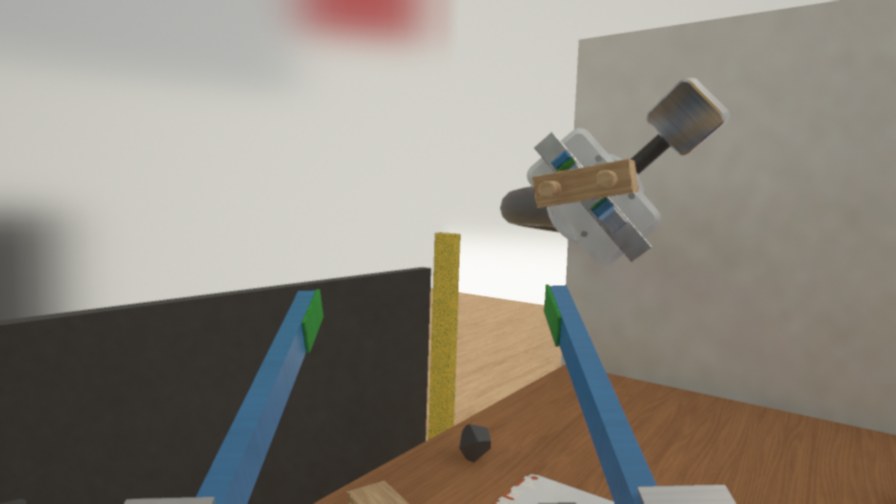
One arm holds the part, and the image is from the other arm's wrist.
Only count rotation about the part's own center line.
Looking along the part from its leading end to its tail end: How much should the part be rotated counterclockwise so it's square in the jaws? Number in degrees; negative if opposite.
31
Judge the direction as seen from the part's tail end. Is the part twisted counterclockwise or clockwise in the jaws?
Counterclockwise
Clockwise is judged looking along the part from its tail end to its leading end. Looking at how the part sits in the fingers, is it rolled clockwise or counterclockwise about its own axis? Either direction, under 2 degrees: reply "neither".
Counterclockwise
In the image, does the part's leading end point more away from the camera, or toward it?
Toward
